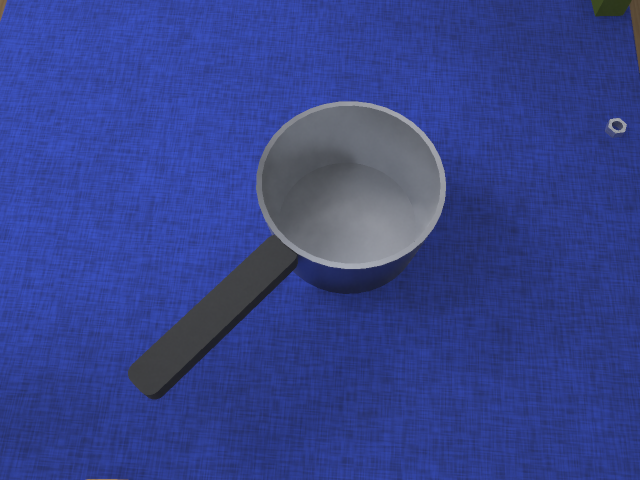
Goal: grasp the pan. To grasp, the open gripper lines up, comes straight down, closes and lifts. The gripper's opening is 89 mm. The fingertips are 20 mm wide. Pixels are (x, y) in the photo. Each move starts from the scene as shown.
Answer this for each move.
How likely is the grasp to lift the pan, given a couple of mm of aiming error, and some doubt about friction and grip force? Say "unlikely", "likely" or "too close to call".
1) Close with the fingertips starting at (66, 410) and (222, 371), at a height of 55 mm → unlikely
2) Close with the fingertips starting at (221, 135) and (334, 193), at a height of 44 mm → likely
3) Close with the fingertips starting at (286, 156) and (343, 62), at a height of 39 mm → unlikely
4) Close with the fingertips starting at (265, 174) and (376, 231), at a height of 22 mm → likely
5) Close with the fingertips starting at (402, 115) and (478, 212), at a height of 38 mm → unlikely
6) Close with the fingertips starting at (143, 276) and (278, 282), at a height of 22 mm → unlikely
